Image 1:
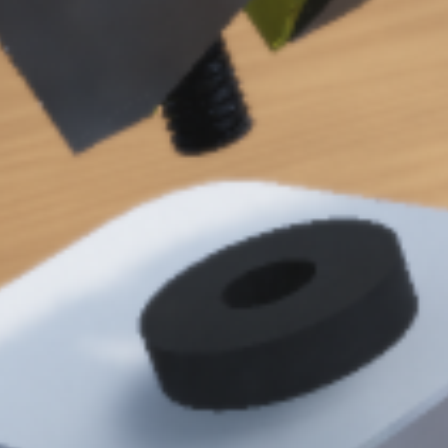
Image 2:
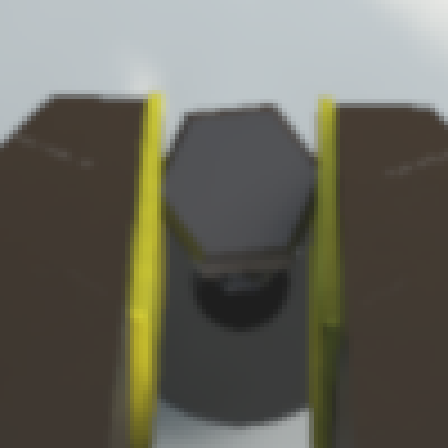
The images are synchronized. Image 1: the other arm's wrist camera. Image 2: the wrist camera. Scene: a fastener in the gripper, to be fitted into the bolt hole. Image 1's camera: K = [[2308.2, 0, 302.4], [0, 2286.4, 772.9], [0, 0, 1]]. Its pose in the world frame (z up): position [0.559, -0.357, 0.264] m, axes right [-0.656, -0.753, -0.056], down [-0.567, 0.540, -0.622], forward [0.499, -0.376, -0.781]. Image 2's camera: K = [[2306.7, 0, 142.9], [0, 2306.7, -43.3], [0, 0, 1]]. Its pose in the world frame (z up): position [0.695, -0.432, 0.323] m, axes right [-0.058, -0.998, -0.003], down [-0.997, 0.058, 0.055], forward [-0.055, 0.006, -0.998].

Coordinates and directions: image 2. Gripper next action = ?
It's lined up and straight, so slide it straight in.
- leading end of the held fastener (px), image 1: [214, 138]
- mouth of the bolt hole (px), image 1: [268, 283]
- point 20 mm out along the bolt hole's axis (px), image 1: [174, 17]
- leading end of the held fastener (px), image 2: [239, 249]
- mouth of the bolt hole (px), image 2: [240, 281]
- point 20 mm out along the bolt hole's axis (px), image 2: [240, 227]
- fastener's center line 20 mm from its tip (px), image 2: [238, 186]
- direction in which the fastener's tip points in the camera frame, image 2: [0.04, 0.31, 0.95]
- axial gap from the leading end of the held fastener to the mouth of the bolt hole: 11 mm
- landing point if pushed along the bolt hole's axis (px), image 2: [239, 278]
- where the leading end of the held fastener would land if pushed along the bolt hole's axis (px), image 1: [265, 283]

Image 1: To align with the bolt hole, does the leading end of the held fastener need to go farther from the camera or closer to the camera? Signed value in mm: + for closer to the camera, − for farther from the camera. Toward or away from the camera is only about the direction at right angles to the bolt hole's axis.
0
